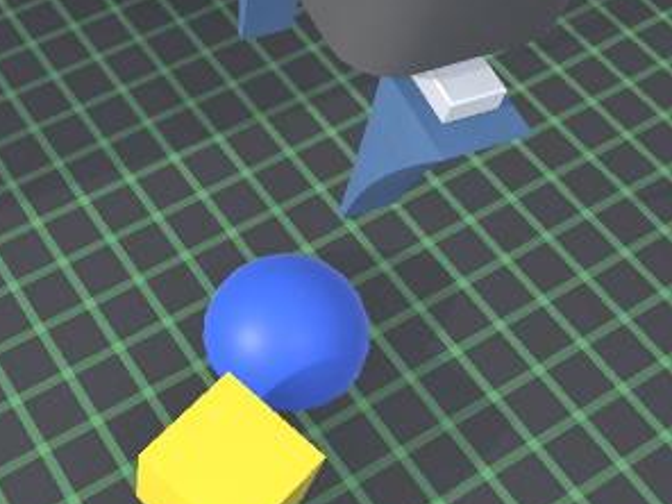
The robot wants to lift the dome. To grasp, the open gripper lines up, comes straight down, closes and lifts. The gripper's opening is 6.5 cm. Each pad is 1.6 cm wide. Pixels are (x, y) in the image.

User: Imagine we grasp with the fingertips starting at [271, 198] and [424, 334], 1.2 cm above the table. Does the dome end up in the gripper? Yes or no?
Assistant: No
